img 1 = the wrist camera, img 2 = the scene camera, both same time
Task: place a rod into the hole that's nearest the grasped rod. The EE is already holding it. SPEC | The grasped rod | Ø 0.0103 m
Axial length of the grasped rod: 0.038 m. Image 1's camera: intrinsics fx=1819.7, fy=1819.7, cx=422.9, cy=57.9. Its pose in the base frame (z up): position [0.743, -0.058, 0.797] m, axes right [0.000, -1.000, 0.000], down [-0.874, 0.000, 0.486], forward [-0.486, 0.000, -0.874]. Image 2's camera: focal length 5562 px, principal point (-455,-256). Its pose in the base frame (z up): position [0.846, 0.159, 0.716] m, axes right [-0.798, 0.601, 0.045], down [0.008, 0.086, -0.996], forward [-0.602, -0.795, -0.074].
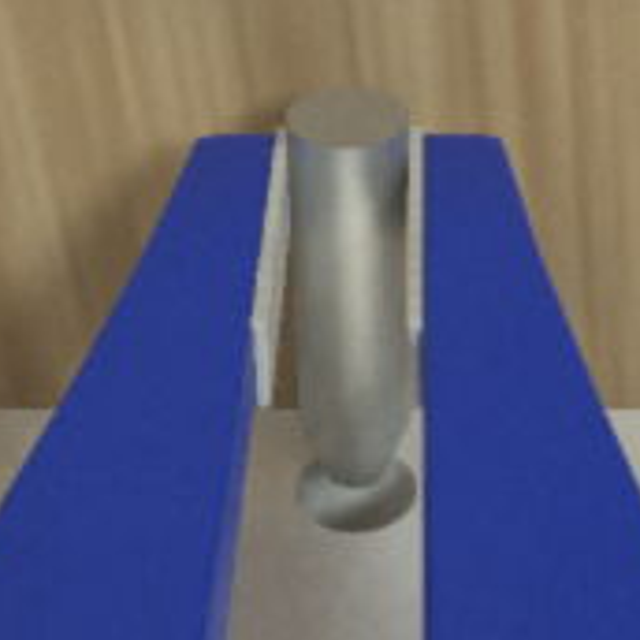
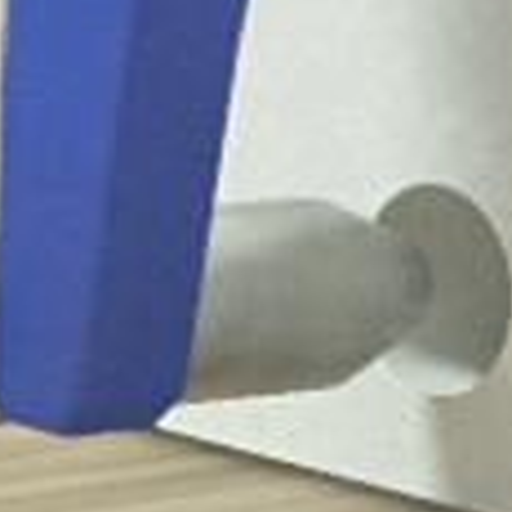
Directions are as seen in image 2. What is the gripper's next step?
It's lined up and straight, so guide it straight in.
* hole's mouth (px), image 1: (356,489)
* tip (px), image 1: (355,467)
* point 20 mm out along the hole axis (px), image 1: (352,319)
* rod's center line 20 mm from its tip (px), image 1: (351,293)
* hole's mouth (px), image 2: (434,289)
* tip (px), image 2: (394,285)
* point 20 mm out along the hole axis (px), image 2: (167,315)
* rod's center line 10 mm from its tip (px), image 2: (262,298)
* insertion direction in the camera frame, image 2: [0.80, -0.01, 0.60]
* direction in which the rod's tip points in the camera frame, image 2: [0.80, -0.01, 0.60]
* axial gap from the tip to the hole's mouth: 0.0031 m
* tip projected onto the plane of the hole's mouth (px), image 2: (434,281)
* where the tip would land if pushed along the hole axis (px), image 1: (356,492)
